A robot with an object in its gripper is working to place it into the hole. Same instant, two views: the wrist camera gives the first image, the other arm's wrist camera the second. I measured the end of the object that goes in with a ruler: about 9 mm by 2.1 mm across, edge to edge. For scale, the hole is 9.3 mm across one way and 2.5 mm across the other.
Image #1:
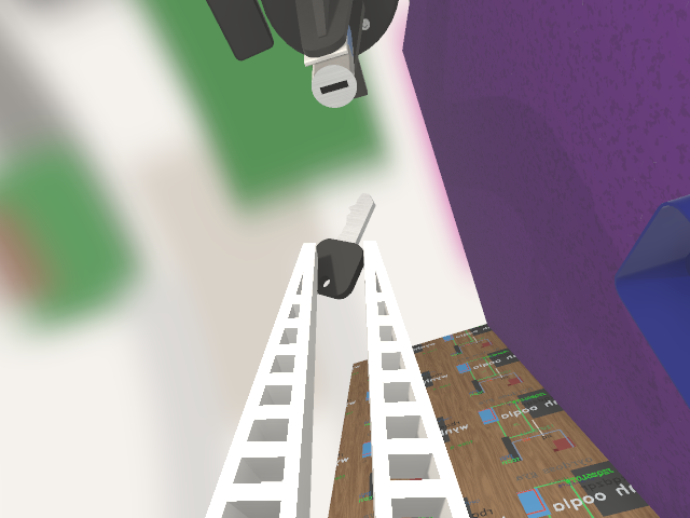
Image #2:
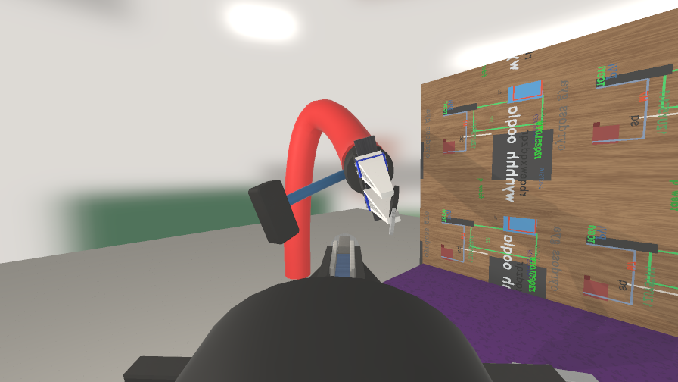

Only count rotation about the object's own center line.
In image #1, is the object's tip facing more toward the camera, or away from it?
Away
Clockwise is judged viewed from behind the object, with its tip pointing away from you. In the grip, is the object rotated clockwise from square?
No
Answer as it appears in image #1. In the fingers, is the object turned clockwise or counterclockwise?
Counterclockwise
